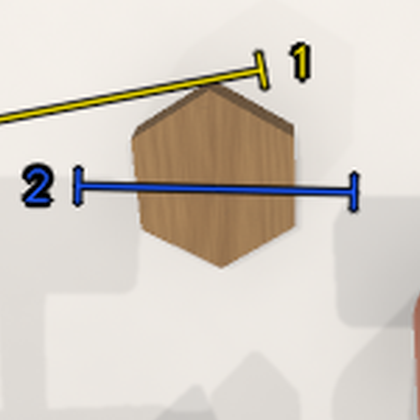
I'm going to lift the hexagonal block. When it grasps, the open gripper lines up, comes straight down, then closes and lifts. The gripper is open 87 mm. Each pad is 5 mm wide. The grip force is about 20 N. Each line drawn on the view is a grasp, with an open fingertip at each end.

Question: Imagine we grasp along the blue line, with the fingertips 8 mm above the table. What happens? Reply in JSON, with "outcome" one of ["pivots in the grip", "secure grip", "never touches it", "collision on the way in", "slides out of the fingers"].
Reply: {"outcome": "secure grip"}
